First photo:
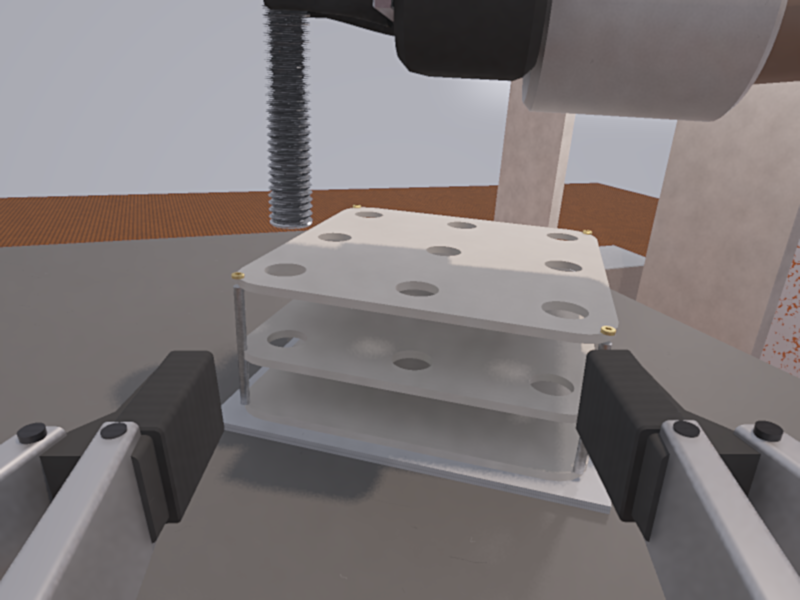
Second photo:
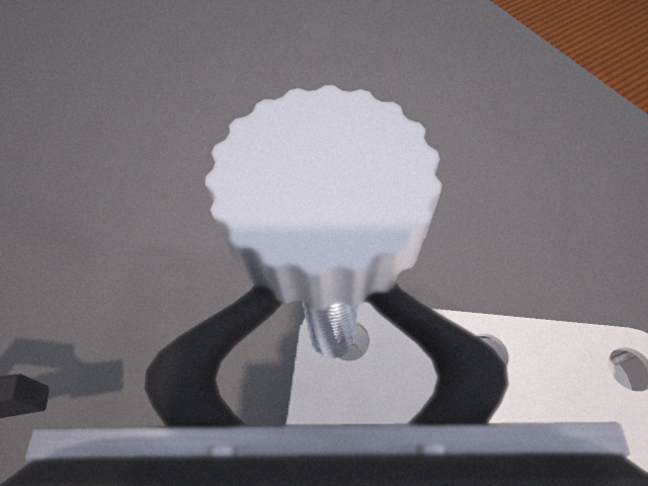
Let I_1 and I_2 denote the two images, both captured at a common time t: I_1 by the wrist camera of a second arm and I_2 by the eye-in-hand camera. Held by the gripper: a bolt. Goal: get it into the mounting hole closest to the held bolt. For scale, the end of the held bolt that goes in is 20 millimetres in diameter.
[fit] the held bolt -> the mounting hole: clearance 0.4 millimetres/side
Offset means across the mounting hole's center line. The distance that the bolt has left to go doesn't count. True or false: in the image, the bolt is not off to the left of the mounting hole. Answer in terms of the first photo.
True
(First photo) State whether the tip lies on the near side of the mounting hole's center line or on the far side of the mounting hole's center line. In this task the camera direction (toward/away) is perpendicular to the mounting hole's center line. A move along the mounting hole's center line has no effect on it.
Near side
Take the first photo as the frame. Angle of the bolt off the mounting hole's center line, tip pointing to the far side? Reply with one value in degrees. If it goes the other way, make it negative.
1
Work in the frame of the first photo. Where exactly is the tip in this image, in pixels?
[291, 223]
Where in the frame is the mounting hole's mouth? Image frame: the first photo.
[285, 269]
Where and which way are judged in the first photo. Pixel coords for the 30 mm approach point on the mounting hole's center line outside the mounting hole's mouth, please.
[284, 210]
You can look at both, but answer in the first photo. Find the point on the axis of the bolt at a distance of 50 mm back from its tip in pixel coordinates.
[288, 111]
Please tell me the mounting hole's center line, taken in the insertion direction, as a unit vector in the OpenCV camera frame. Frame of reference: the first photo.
[-0.05, 0.93, 0.37]
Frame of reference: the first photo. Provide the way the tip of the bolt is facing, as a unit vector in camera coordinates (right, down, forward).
[-0.05, 0.92, 0.39]
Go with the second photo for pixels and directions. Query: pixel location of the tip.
[332, 336]
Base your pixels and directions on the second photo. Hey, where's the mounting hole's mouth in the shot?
[348, 340]
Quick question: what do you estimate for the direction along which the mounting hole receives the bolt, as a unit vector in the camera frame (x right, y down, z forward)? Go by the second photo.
[0.01, 0.49, 0.87]
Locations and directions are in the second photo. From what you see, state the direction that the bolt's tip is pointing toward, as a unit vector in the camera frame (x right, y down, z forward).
[0.04, 0.48, 0.88]
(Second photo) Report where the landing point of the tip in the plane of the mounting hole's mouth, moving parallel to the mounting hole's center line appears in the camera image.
[332, 352]
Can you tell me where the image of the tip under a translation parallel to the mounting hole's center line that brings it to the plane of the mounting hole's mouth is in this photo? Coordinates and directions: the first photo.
[292, 276]
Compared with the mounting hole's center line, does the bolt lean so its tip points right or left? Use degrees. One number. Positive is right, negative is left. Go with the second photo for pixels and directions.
1
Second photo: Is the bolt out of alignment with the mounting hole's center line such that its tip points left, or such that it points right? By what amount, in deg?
Right, 1°
